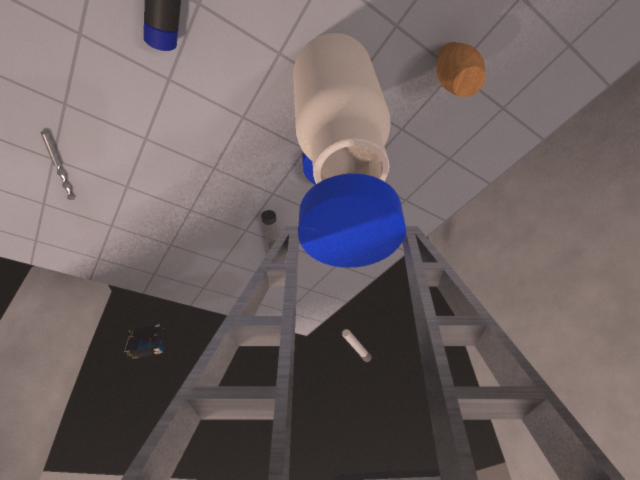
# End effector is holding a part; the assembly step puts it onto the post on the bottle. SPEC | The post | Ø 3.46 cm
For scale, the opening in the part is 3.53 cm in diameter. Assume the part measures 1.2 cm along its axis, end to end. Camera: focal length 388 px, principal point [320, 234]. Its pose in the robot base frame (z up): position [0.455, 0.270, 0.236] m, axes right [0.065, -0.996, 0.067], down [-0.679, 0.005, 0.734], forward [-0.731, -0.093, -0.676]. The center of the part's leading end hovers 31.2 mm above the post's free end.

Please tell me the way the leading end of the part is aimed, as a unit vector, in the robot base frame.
[0.01, -0.07, -1.00]

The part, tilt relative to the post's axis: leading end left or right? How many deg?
4° right

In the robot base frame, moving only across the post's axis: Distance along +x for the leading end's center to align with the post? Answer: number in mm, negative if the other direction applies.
-4.6

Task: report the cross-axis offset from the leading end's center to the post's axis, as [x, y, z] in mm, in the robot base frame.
[-4.6, -5.0, 0.0]

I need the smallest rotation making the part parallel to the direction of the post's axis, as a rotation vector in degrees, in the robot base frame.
[4, 1, 0]

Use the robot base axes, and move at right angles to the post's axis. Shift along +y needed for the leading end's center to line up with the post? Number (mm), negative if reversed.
-5.0

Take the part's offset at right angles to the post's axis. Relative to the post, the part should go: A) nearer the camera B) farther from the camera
B

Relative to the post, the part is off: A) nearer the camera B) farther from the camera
A
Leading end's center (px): [350, 212]
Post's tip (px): [351, 172]
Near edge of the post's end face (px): [346, 142]
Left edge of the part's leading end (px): [300, 219]
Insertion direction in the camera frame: [-0.07, -0.73, 0.68]
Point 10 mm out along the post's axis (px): [354, 186]
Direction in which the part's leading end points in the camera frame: [0.00, -0.74, 0.67]
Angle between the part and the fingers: 0°
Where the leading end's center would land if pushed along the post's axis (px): [341, 163]
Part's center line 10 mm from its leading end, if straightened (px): [353, 231]
